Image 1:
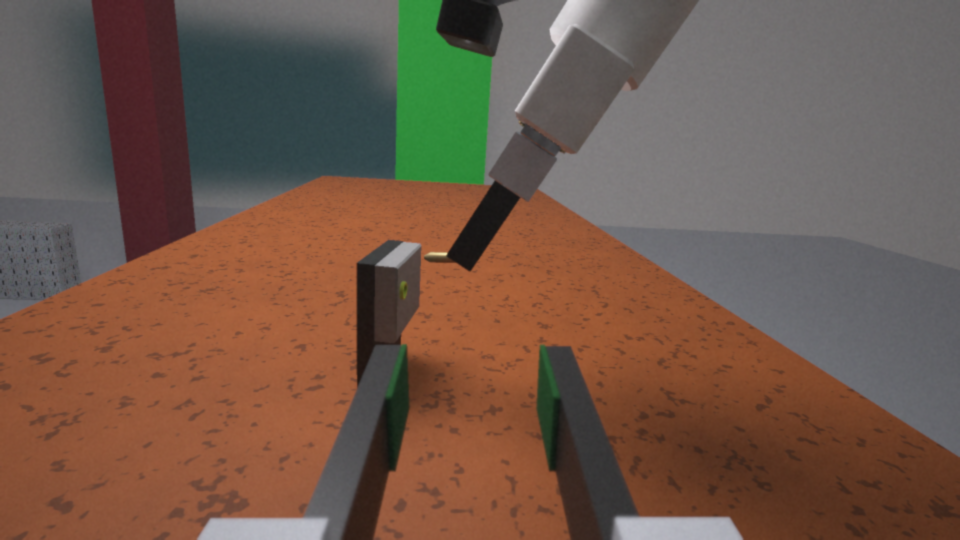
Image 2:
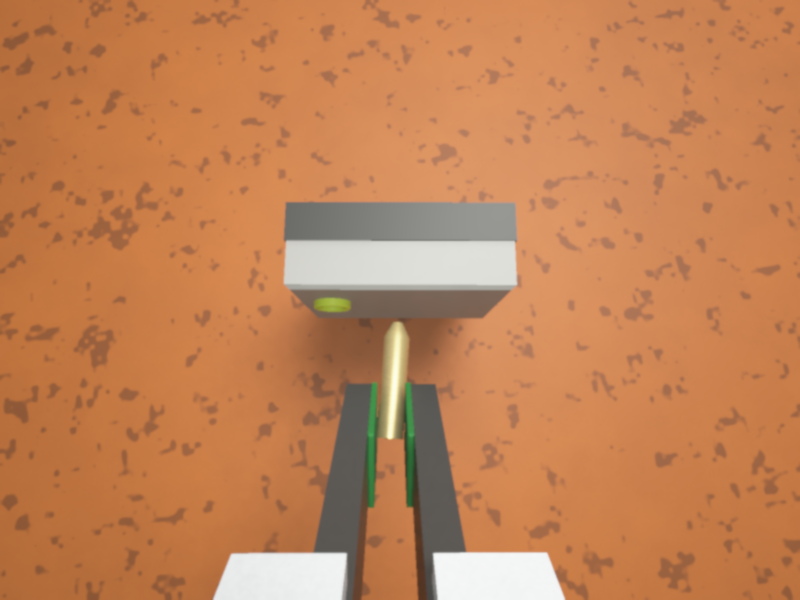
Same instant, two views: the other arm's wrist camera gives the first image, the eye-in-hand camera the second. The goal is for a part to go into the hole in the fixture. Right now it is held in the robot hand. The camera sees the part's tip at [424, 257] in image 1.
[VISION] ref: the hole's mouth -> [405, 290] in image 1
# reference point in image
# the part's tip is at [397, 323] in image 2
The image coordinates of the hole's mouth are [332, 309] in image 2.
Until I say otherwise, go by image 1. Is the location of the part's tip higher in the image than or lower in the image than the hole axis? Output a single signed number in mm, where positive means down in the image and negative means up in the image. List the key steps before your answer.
Tip at [424, 257], hole at [405, 290]
Gap along the axis ≈ 8.0 mm
Pushed straight in, it lands at [413, 256]
Its miss has a component of 35.2 px up in the image
Scale that way ≈ 1.39 px/mm
Offset = 35.2 / 1.39 = 25.3 mm
So: -25.3
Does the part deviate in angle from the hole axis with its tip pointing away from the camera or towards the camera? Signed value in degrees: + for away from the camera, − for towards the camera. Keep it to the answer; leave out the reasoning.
5
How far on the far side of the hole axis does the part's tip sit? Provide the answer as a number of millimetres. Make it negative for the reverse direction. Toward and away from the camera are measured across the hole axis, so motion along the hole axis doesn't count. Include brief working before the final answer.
Image 1: tip at [424, 257], hole at [405, 290]
Image 2: tip at [397, 323], hole at [332, 309]
Let g be the gap along the axis, d the offset away from image 1's camera, and s the offset downward in image 1
s ≈ -25.3 mm
In image 1 it looks 11.3 mm out along the axis: 0.97 g + 0.24 d + 0.01 s = 11.3
In image 2 it looks 19.8 mm across the axis (right is positive): 0.99 d - 0.16 s = 19.8
Solving: g = 8.0 mm, d = 15.9 mm
So: 15.9
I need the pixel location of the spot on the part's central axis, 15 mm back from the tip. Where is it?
[444, 257]
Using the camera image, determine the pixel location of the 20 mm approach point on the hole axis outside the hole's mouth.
[433, 293]
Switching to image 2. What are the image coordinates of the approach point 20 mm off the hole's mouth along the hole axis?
[330, 366]
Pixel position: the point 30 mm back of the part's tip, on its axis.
[390, 424]
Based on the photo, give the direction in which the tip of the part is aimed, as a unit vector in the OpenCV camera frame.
[0.07, -0.95, 0.29]
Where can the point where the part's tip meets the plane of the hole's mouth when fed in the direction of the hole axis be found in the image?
[397, 297]
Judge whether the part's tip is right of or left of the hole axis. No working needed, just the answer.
Right
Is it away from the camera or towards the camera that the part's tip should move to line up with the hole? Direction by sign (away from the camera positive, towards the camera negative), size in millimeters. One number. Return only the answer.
21.1
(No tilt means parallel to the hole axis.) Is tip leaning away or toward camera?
away
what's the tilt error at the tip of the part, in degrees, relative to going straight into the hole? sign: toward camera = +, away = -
-5°
